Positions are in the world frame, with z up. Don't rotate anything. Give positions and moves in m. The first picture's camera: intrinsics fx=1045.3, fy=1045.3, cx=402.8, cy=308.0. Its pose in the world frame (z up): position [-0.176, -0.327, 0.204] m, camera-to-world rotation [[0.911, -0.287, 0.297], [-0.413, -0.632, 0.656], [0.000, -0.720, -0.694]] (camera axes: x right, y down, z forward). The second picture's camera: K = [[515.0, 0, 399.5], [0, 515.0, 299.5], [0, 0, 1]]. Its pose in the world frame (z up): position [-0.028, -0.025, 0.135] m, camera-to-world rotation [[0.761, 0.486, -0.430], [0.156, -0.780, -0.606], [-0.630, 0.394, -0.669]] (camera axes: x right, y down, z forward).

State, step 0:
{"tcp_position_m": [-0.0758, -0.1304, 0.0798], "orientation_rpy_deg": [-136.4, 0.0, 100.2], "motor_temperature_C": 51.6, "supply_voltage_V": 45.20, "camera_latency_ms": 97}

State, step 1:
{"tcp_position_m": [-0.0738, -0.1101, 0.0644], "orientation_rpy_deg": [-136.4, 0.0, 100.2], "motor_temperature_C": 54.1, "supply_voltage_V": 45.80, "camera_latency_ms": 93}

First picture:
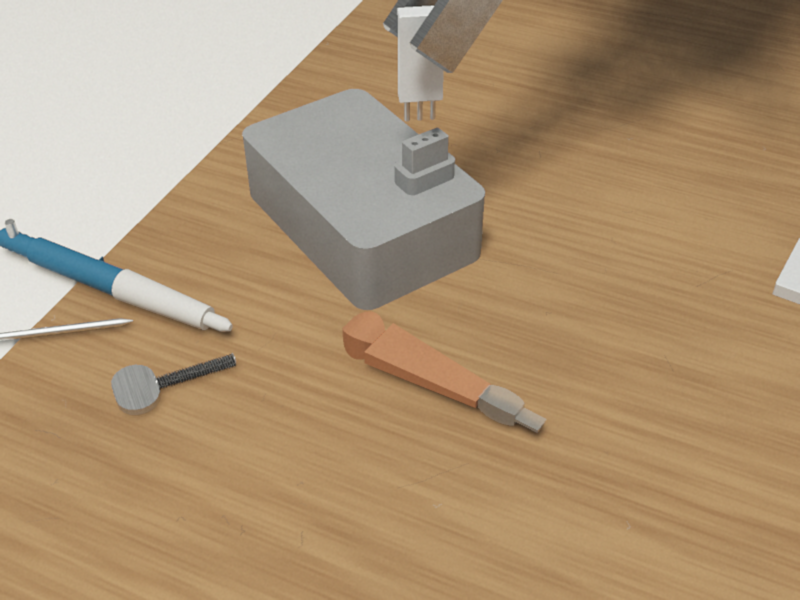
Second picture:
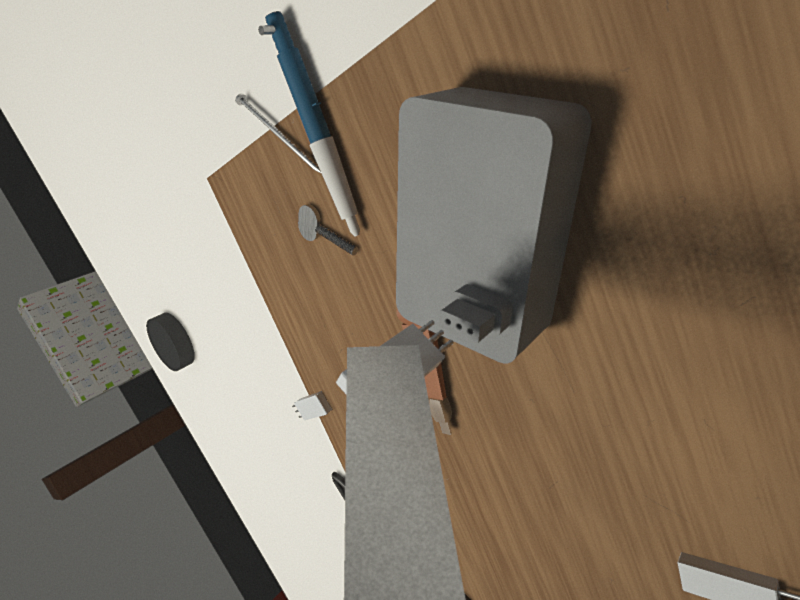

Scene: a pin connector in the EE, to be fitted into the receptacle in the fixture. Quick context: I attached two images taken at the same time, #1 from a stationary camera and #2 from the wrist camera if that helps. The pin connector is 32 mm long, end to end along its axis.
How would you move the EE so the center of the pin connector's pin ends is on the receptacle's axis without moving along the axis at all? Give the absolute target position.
[-0.0725, -0.1110, 0.0644]
